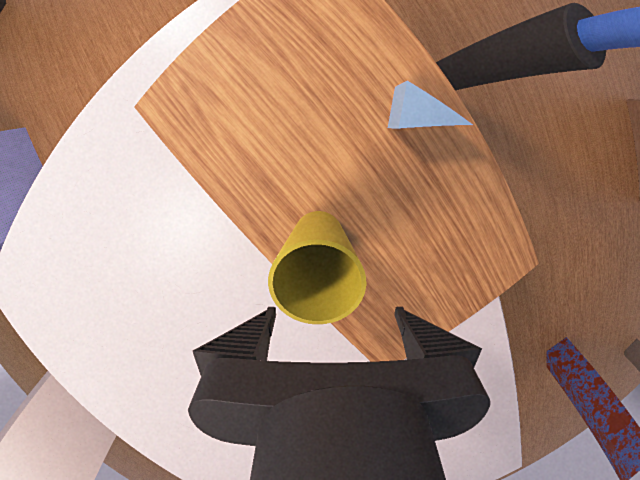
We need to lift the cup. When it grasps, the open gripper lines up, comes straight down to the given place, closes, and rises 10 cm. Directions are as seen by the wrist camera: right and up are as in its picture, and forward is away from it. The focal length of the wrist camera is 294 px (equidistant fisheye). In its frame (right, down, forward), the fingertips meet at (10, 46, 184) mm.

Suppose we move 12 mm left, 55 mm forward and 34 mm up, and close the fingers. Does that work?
Yes.
